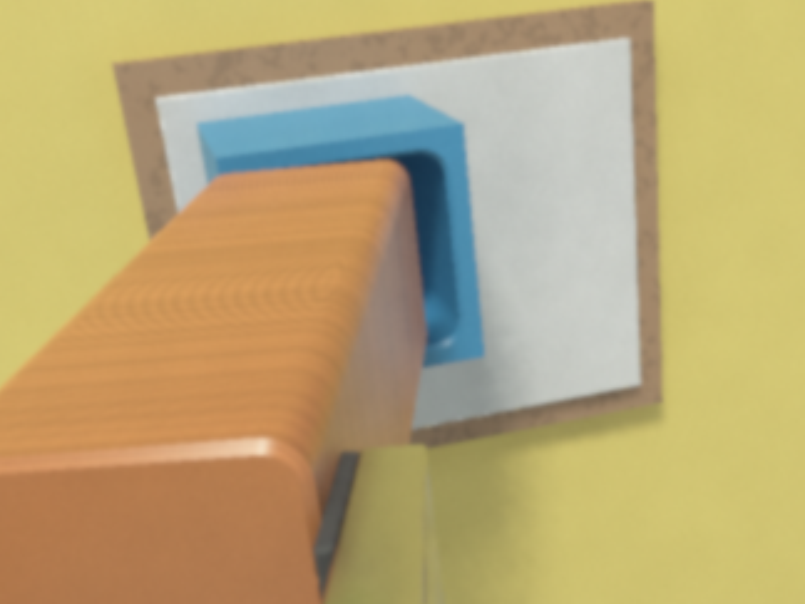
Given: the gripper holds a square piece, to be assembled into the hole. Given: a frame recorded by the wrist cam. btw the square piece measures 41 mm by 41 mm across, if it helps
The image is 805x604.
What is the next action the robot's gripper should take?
Tilt the square piece's tail end 17.2° right, pivoting on its tip. Move the square piece 10 mm right and 3 mm toward the bottom of the picture. Then slide it straight in.
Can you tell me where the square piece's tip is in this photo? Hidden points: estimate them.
(320, 266)
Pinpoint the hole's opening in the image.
(359, 263)
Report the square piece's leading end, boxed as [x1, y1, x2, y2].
[210, 163, 423, 362]
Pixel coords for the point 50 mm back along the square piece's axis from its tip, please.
(281, 345)
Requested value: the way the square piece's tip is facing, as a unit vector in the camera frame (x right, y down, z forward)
[0.01, -0.44, 0.90]
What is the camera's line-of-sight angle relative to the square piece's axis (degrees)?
17.4°
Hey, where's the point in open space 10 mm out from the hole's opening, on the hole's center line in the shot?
(368, 275)
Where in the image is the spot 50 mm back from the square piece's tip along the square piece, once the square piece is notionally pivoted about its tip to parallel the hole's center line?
(369, 337)
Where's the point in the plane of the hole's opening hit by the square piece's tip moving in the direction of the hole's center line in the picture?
(310, 252)
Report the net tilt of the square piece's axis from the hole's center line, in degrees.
17.2°
